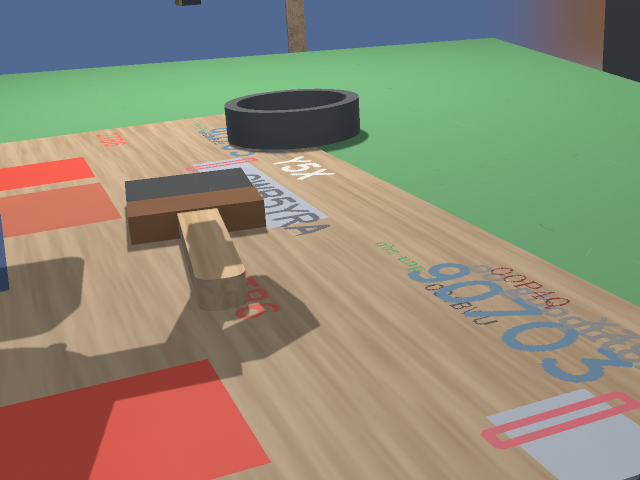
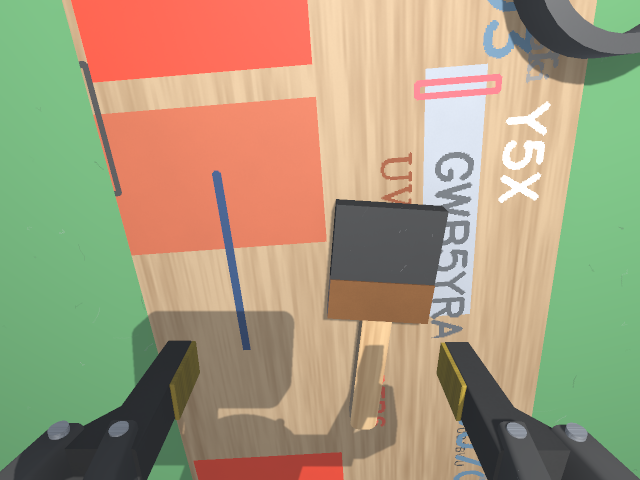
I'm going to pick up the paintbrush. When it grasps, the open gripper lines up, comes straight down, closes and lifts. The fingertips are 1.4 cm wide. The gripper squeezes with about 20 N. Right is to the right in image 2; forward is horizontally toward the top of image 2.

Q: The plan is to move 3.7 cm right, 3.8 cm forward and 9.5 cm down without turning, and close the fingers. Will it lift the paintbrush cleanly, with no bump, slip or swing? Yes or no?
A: No

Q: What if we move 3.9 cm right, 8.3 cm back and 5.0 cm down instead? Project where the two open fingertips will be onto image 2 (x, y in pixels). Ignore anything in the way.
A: [311, 422] and [465, 422]

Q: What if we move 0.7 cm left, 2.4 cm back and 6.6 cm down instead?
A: [226, 315] and [384, 316]

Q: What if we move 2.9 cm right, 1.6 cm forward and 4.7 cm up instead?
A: [255, 430] and [628, 431]

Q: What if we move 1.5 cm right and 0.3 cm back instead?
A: [239, 363] and [477, 364]

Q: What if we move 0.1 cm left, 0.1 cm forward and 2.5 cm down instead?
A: [214, 316] and [419, 317]

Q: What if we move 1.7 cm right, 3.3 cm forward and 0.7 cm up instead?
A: [234, 282] and [511, 283]

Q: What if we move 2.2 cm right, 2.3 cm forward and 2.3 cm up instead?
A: [241, 342] and [547, 343]

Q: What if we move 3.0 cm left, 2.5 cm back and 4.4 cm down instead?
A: [170, 341] and [346, 342]
